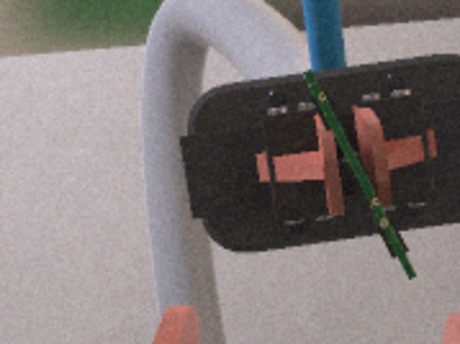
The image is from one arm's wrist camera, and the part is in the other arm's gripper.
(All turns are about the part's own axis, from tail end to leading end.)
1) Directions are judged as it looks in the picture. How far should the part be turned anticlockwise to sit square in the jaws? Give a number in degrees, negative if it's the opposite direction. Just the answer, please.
-19
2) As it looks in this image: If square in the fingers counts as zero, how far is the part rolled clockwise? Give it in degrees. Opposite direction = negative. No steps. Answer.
-19
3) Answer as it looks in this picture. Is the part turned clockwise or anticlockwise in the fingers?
Anticlockwise
